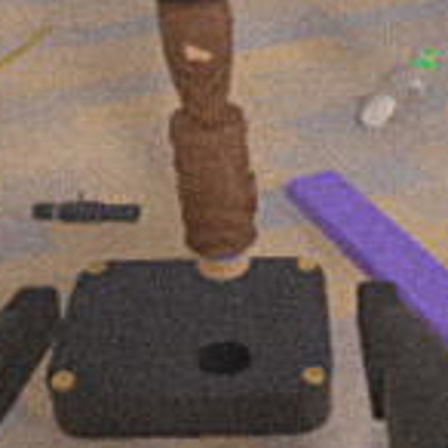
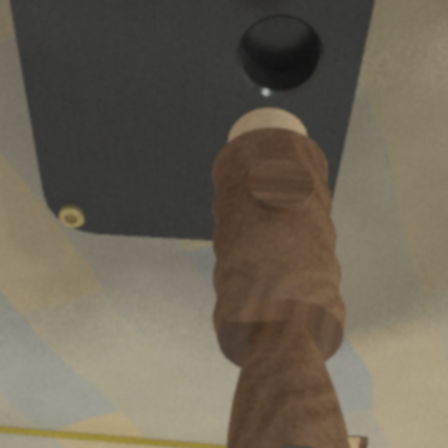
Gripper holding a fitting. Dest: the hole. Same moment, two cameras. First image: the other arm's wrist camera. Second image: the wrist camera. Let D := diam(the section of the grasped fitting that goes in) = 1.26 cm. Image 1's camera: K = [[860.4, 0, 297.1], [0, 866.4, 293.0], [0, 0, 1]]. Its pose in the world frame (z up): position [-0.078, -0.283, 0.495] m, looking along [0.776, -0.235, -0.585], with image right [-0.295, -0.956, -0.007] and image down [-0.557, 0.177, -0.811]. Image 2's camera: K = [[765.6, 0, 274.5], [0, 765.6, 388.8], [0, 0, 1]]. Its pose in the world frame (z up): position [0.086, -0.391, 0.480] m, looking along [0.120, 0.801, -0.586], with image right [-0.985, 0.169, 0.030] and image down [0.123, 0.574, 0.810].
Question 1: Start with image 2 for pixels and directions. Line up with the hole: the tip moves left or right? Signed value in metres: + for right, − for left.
0.0028

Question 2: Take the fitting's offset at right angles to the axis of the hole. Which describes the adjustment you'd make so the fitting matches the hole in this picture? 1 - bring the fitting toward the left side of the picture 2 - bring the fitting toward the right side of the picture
2

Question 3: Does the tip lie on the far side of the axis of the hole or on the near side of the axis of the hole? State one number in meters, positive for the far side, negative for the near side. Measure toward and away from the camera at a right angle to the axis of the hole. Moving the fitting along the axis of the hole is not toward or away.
-0.0019

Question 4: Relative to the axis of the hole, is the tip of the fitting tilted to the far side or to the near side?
near side

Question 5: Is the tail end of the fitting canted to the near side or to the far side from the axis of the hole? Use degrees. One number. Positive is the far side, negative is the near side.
3

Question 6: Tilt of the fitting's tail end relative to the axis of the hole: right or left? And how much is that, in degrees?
right, 1°

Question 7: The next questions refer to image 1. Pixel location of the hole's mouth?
(223, 355)

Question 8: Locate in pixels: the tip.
(224, 264)

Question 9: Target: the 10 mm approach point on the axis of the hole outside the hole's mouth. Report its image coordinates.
(221, 325)

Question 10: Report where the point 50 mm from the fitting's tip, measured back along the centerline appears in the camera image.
(201, 71)

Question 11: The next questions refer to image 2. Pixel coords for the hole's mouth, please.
(280, 57)

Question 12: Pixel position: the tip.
(267, 140)

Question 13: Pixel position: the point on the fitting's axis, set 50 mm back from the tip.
(285, 406)

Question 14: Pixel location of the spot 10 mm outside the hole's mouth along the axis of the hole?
(282, 89)

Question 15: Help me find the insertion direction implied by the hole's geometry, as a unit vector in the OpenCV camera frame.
[-0.03, -0.81, 0.59]

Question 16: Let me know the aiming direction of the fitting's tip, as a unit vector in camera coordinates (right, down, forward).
[-0.05, -0.83, 0.55]

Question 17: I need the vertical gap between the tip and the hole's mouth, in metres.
0.0265 m

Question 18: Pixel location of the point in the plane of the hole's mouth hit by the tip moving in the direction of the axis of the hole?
(264, 48)

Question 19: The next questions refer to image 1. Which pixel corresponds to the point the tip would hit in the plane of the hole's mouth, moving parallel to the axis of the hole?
(229, 348)
